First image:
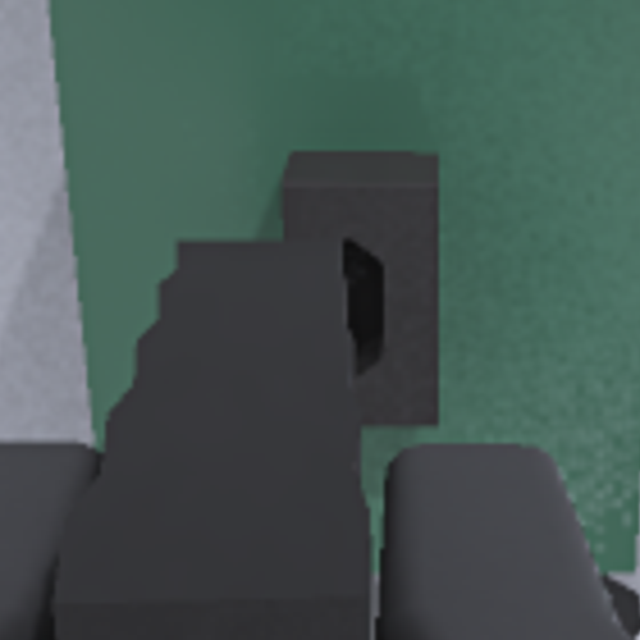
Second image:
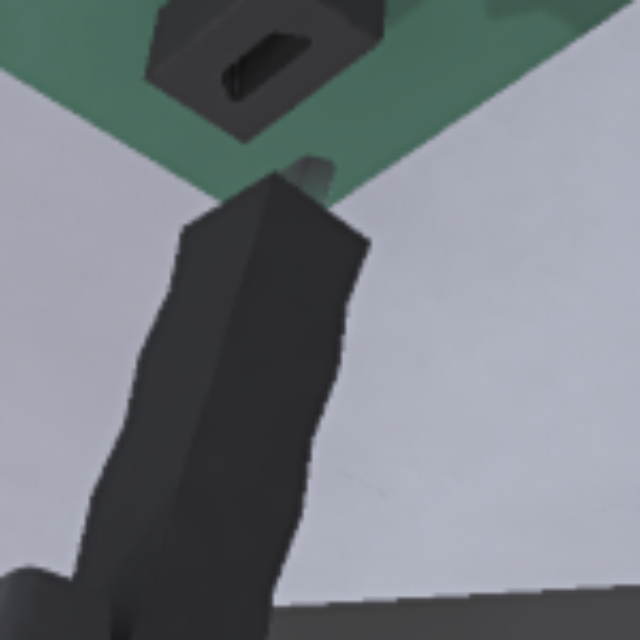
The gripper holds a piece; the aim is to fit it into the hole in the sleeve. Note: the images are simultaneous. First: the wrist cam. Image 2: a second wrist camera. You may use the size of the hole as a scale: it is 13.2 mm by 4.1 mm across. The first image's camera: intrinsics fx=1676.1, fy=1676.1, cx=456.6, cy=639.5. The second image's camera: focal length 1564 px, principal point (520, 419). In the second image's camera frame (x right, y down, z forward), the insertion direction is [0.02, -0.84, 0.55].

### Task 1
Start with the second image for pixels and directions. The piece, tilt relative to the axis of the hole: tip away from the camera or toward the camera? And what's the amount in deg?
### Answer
toward, 3°
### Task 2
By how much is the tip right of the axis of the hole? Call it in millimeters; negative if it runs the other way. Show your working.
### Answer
Tip at (294, 173), hole at (260, 63)
Gap along the axis ≈ 8.9 mm
Pushed straight in, it lands at (302, 113)
Its miss has a component of 48.3 px right
Scale that way ≈ 9.48 px/mm
Offset = 48.3 / 9.48 = 5.1 mm
Final answer: 5.1
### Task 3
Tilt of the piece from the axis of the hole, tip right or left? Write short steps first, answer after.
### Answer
Tip at (294, 173)
50 mm back along its center line: (169, 594)
If it were straight, that would be at (238, 594)
The difference has a component of 68.7 px left
At about 11.44 px/mm, that's 68.7 / 11.44 = 6.0 mm
Its rear end leans asin(6.0 / 50) = 7° that way, so its tip points right
Final answer: right
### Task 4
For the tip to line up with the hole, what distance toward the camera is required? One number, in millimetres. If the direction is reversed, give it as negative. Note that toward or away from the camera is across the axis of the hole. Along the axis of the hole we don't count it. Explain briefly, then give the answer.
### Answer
The second image: tip at (294, 173), hole at (260, 63)
The first image: tip at (266, 316), hole at (362, 310)
Let g be the gap along the axis, d the offset away from the second image's camera, and s the offset to the right in the second image
s ≈ 5.1 mm
In the second image it looks 10.6 mm out along the axis: 0.71 g + 0.71 d - 0.01 s = 10.6
In the first image it looks 1.6 mm out along the axis: 0.32 g - 0.71 d + 0.63 s = 1.6
Solving: g = 8.8 mm, d = 6.2 mm
Final answer: 6.2
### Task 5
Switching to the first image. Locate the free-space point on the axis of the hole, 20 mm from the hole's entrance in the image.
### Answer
(351, 392)
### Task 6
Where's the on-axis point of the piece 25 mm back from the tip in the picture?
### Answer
(257, 394)
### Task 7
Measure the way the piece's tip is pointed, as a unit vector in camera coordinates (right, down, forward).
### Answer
[-0.08, -0.40, 0.91]
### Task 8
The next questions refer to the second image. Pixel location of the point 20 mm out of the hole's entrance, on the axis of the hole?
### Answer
(238, 207)
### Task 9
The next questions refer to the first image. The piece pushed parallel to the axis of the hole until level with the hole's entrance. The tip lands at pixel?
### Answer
(275, 283)
